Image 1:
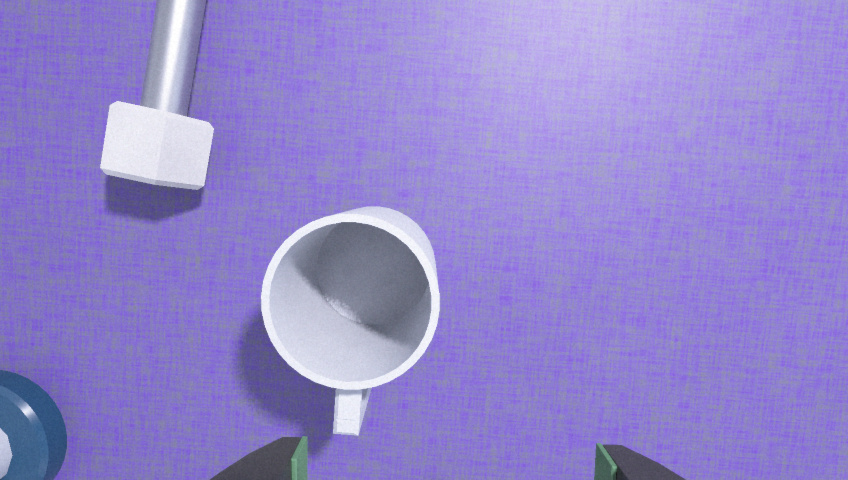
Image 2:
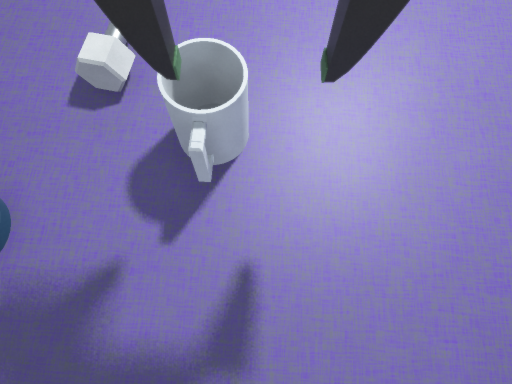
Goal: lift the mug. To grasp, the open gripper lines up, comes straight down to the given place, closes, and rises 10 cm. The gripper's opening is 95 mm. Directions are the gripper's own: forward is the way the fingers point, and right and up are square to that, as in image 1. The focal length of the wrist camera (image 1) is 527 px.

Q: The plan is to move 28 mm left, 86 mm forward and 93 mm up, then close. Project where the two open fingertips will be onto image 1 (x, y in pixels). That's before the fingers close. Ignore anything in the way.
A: (290, 181) and (489, 185)

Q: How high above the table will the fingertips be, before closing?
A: 75 mm

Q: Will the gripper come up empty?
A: Yes

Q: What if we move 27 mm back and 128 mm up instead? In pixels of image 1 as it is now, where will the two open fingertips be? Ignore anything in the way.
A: (284, 40) and (653, 48)

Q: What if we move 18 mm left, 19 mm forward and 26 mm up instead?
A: (270, 363) and (532, 369)

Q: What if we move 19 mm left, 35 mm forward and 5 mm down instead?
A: (279, 426) and (518, 431)

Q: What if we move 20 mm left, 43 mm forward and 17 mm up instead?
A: (282, 366) and (514, 372)
